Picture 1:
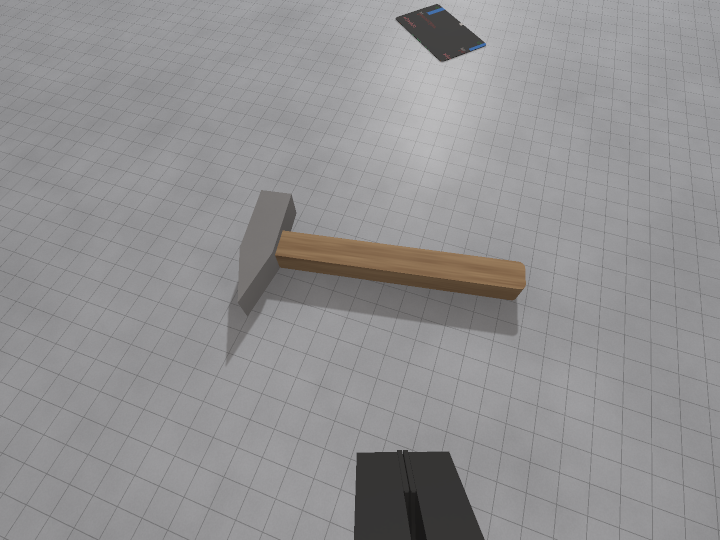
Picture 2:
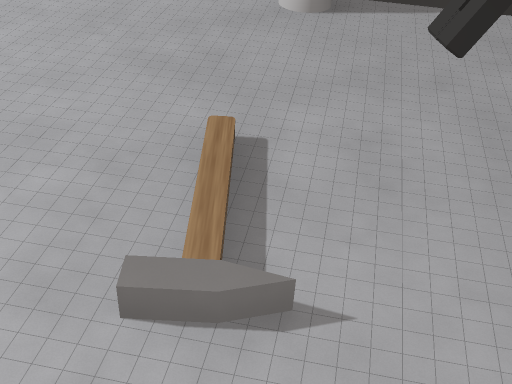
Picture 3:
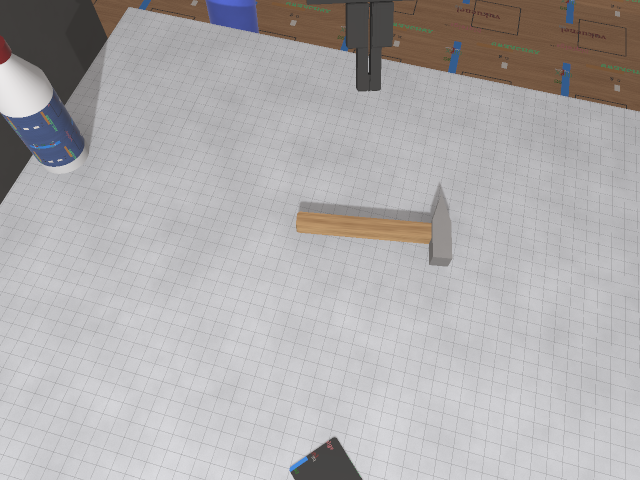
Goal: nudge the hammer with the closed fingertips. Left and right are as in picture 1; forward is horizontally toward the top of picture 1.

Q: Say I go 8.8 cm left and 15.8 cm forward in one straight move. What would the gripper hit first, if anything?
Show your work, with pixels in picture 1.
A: Path of the gripper's tip: [402, 470] to [203, 101]
Height above the table: 10.4 cm to 10.4 cm
Nothing is in the way.
Answer: Nothing
